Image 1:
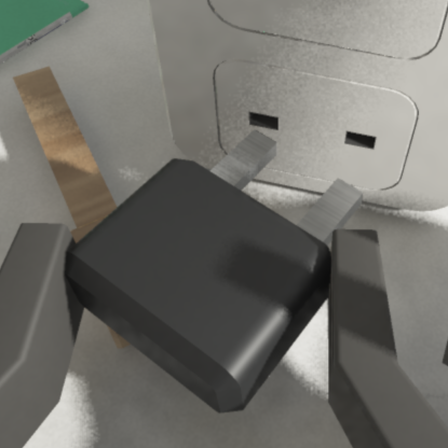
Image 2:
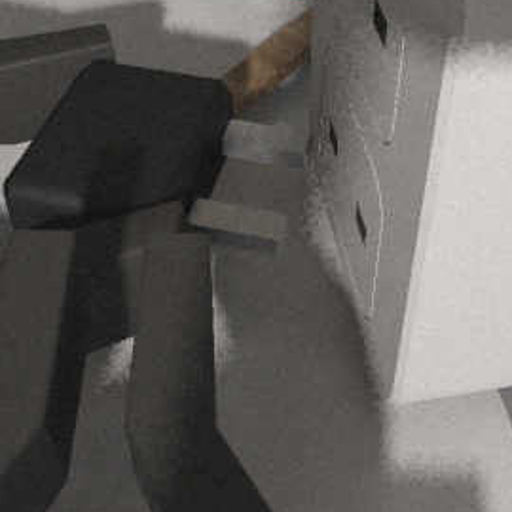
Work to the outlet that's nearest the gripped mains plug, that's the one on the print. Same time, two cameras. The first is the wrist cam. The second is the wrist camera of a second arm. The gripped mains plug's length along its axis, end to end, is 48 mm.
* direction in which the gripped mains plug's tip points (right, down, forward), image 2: [0.98, 0.16, -0.15]
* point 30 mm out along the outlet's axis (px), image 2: (182, 199)
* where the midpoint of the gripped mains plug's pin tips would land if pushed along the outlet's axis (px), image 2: (347, 184)
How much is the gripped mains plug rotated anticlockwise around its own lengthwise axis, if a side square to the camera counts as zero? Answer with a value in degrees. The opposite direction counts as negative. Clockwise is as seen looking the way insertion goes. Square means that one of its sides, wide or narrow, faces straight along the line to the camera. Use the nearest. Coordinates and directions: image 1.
24
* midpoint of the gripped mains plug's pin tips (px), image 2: (297, 190)
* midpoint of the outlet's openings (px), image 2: (346, 179)
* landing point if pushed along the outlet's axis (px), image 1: (316, 132)
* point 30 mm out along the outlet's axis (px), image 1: (279, 245)
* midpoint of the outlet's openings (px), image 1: (311, 130)
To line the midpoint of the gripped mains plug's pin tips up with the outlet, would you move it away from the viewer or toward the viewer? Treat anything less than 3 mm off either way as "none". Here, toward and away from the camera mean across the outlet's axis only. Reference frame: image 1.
none
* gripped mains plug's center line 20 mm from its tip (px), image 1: (247, 228)
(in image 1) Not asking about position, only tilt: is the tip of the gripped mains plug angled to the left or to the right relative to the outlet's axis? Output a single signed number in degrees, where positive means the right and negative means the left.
23
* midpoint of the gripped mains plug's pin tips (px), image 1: (307, 164)
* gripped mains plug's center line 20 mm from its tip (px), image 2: (191, 172)
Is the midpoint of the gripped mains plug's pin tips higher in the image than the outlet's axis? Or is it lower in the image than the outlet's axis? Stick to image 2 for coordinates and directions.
lower
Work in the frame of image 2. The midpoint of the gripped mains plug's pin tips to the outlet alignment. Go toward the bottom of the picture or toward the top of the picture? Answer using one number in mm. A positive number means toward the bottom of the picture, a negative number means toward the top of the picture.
-0.9
